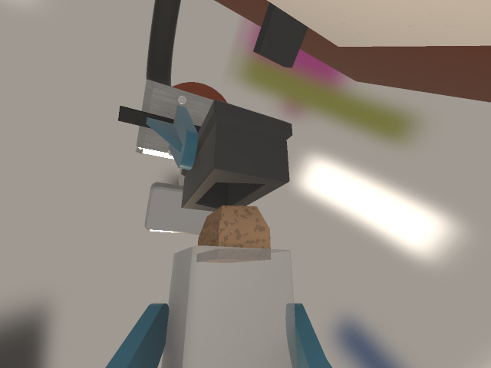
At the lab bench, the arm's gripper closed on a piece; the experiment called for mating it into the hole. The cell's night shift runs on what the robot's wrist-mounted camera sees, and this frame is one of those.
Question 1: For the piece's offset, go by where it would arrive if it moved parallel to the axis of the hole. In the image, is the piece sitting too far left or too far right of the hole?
Right
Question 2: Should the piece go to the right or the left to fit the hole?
It should go to the left.
